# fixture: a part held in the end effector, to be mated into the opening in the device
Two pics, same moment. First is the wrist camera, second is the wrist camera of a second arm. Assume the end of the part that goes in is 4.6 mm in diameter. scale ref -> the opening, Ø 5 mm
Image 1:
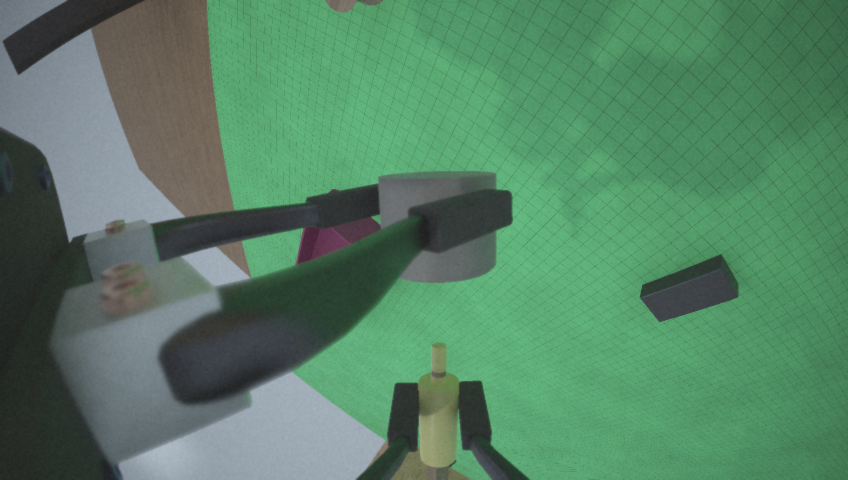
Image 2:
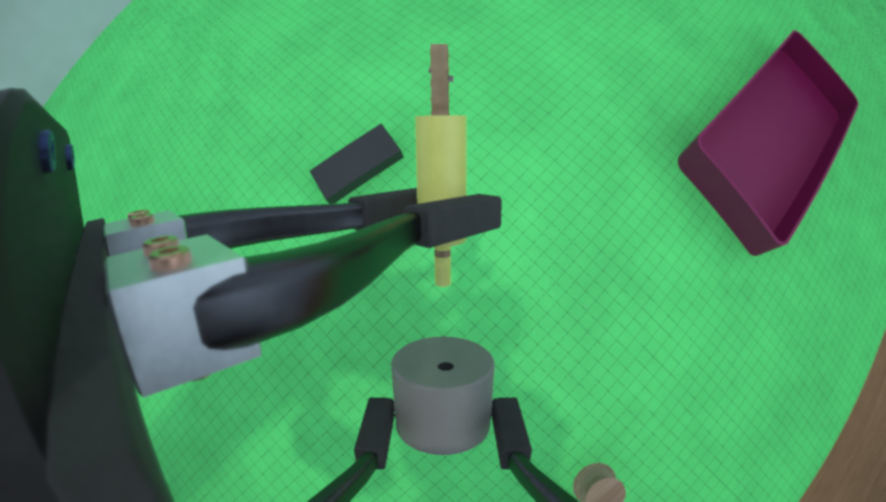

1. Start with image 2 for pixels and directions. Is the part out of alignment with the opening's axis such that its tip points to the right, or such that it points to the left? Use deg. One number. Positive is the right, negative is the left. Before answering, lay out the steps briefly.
Tip at [442, 283]
50 mm back along its center line: [440, 99]
If it were straight, that would be at [442, 100]
The difference has a component of 2.0 px to the left
At about 3.92 px/mm, that's 2.0 / 3.92 = 0.5 mm
Its tail end leans asin(0.5 / 50) = 1° that way, so its tip points to the right
Final answer: +1

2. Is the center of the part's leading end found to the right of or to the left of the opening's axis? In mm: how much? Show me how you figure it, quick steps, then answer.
Tip at [442, 283], opening at [445, 366]
Gap along the axis ≈ 25.6 mm
Pushed straight in, it lands at [443, 361]
Its miss has a component of 2.5 px to the left
Scale that way ≈ 3.3 px/mm
Offset = 2.5 / 3.3 = 0.8 mm
Final answer: Left, 0.8 mm

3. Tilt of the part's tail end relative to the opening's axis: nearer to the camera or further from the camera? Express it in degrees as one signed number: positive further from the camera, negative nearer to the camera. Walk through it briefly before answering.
If it were straight, the part would be seen about 69° from end-on
It's seen about 67° from end-on
Its tail end leans 69 - 67 = 2° nearer to the camera, so its tip points further from the camera
Final answer: -2

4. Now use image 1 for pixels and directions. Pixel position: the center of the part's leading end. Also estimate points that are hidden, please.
[439, 345]

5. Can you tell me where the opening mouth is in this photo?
[428, 268]

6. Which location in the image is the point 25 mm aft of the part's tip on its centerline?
[438, 410]

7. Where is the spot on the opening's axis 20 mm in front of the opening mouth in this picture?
[430, 332]

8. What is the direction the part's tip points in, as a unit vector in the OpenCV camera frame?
[-0.01, -0.98, -0.19]

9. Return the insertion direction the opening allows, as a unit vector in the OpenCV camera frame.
[-0.04, -0.97, -0.23]

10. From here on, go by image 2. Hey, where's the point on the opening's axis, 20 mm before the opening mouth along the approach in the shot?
[445, 305]

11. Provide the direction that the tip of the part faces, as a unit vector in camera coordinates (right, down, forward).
[0.01, 0.95, 0.32]

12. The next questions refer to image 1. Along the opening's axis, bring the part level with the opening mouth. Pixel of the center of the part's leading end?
[436, 266]

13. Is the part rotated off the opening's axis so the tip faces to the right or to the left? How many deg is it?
Right, 1°
